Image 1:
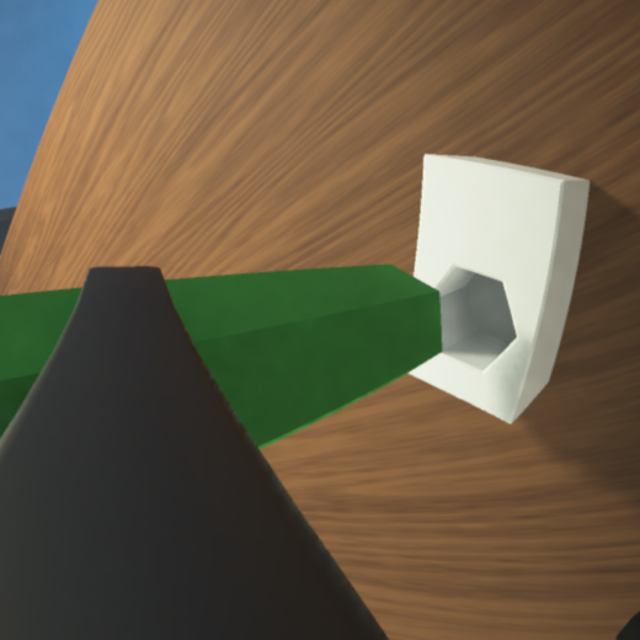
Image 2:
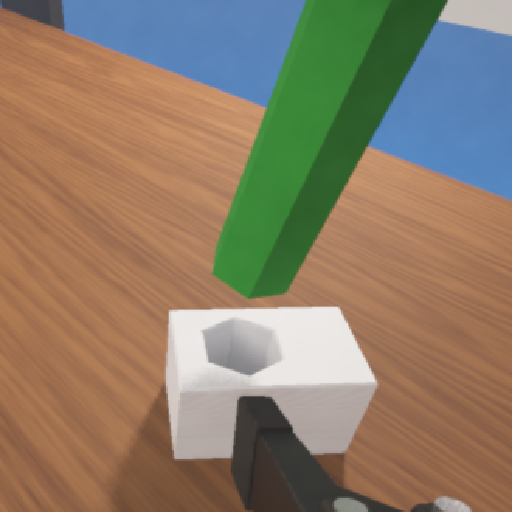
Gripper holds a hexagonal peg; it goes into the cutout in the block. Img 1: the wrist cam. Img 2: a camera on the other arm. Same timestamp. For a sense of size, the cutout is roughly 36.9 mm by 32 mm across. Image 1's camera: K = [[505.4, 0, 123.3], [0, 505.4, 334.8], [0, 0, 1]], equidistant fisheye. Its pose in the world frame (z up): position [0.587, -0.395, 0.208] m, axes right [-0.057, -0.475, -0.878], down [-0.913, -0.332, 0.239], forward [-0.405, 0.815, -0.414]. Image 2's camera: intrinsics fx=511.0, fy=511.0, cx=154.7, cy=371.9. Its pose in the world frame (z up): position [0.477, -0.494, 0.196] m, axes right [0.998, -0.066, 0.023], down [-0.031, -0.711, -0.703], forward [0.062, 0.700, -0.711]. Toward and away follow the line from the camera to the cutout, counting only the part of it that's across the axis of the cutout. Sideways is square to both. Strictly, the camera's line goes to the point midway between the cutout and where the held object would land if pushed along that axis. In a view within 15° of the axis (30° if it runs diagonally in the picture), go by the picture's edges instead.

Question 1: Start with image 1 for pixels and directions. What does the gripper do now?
Tilt the hexagonal peg's rear end 12 deg away from the viewer, pivoting on its tip. Roll it 12 deg anticlockwise, as seen from its rear end. Shift the hexagonal peg 9.7 mm toward the bottom of the picture and 9.1 mm toward the viewer. Then push it straight in.
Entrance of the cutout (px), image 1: (469, 319)
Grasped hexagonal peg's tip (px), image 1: (395, 322)
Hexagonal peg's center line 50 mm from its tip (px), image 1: (312, 347)
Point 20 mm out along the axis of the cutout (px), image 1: (443, 333)
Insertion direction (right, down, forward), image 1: [0.88, -0.24, 0.41]
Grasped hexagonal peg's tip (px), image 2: (250, 269)
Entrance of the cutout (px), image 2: (241, 344)
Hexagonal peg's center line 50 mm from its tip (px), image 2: (300, 158)
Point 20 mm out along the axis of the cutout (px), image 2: (249, 308)
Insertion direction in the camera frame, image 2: [-0.02, 0.70, 0.71]
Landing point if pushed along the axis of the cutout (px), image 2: (239, 324)
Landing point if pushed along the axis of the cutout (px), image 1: (438, 303)

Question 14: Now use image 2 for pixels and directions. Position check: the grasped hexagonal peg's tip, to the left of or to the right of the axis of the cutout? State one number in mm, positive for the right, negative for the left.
-2.5
